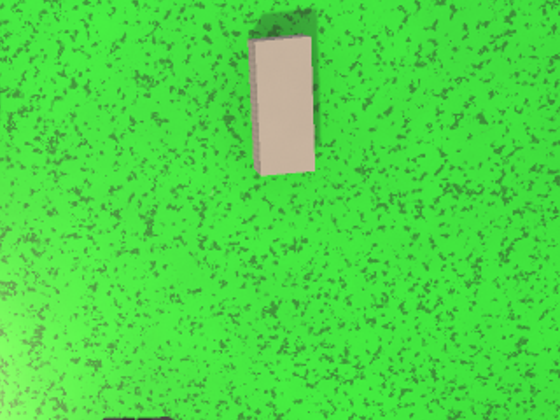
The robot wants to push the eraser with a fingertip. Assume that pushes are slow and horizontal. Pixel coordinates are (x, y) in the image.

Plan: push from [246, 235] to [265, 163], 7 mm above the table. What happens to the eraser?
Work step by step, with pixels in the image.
In the image, it goes mostly up.
The center of mass is at [281, 105].
The push's line passes through the center of mass.
Pushing up, through the center of mass, slides it with almost no turn.
Answer: It slides along with almost no turn.
